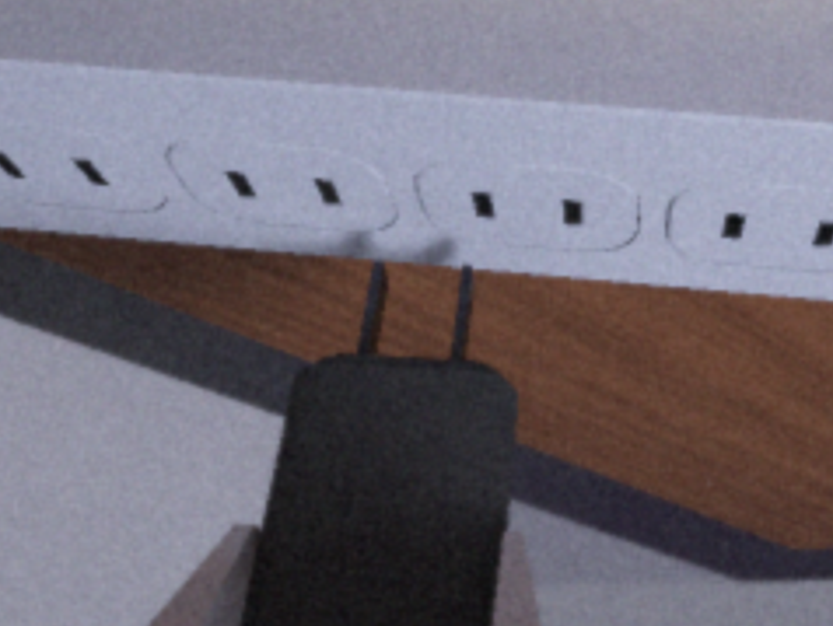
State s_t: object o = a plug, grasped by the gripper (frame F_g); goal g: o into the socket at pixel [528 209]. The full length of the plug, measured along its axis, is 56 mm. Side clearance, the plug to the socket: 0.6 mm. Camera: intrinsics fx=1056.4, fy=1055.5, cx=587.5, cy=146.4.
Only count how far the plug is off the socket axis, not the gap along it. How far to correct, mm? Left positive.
-12.9 mm
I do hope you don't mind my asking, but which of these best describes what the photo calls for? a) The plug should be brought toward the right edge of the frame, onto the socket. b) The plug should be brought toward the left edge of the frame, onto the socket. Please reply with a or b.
a
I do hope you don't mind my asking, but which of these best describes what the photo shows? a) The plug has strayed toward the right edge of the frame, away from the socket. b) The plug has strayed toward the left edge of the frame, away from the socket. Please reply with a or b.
b
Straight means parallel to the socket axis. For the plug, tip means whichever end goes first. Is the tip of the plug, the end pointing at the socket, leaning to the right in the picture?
No
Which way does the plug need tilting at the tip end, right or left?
Right
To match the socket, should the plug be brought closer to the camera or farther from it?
Closer
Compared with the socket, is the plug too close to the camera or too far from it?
Too far
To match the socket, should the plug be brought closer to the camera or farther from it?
Closer
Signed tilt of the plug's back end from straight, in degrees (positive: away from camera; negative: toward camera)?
-6°
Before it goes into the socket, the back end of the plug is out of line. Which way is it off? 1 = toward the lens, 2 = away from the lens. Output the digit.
1
